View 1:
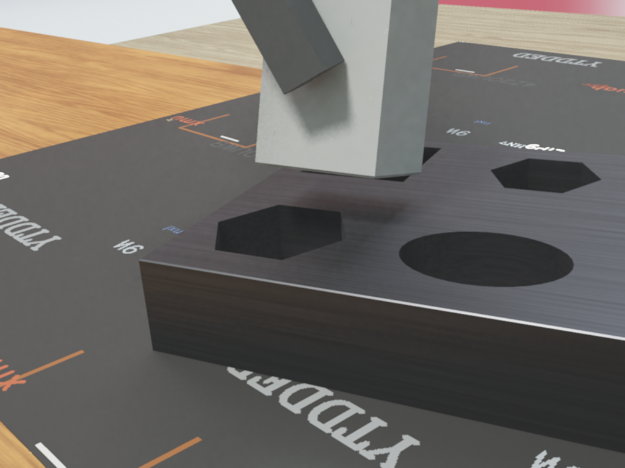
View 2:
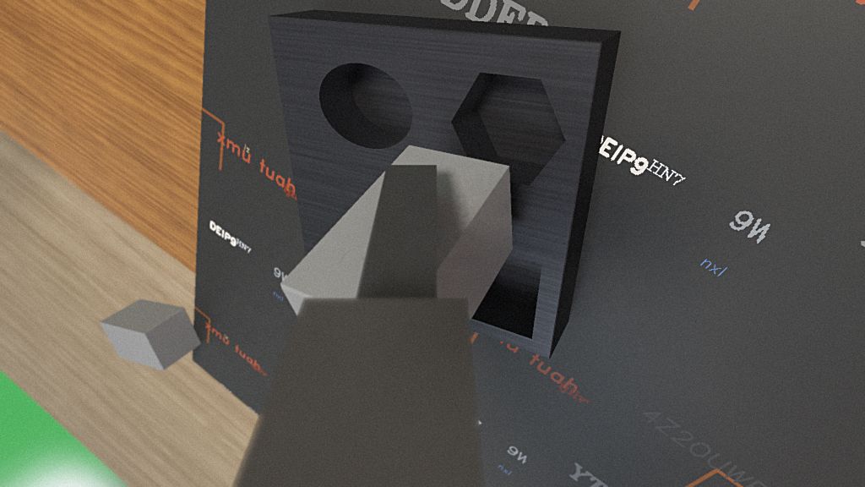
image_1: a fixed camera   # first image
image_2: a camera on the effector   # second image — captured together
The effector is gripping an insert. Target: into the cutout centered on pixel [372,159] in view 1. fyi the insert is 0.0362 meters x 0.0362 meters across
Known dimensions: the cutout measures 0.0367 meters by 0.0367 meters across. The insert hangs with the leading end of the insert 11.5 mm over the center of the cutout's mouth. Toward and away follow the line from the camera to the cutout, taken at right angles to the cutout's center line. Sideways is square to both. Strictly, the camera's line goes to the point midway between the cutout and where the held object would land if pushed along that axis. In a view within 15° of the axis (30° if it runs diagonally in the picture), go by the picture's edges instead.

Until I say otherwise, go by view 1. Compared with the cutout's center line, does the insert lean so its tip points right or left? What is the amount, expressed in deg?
8 degrees left
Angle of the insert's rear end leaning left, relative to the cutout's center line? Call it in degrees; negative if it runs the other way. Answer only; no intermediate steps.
-8
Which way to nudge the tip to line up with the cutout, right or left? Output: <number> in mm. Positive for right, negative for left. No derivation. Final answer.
10
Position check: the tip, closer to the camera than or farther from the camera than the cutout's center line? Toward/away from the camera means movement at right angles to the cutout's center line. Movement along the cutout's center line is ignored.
closer
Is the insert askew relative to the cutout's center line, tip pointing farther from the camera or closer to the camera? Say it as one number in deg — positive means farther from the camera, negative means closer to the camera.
-15
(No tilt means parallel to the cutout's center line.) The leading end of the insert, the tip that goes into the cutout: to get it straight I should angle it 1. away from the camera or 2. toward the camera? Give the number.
1
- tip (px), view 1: (340, 169)
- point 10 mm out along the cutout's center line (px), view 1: (371, 131)
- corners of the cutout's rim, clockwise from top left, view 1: (299, 171), (345, 140), (441, 148), (403, 182)
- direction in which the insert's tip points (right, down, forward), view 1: [-0.08, 0.99, 0.15]
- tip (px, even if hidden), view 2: (463, 197)
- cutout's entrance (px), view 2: (493, 289)
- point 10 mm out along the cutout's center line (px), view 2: (482, 302)
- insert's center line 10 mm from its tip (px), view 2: (450, 215)
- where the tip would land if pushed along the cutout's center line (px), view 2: (477, 185)
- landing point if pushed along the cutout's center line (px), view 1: (342, 206)
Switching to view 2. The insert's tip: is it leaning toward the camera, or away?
toward
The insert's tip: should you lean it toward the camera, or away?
away
